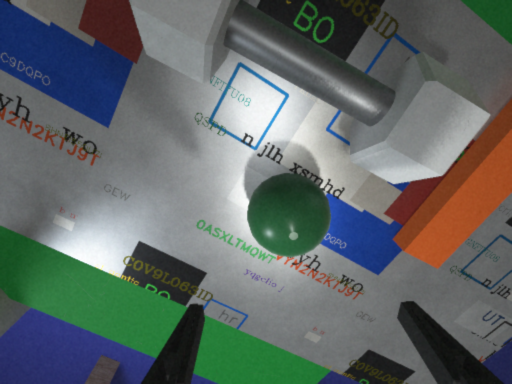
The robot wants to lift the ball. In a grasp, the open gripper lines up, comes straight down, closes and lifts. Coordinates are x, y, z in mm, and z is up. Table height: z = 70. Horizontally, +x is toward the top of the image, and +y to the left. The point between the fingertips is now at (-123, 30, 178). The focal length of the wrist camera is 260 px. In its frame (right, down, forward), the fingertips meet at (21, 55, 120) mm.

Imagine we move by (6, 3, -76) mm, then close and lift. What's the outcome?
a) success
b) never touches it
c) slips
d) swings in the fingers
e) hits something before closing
a

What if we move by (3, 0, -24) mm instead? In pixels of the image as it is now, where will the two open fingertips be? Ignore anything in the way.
(212, 273) and (377, 271)

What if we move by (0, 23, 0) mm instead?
(155, 311) and (348, 309)

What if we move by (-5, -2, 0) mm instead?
(210, 319) and (401, 317)

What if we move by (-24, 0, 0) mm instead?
(207, 348) and (388, 346)
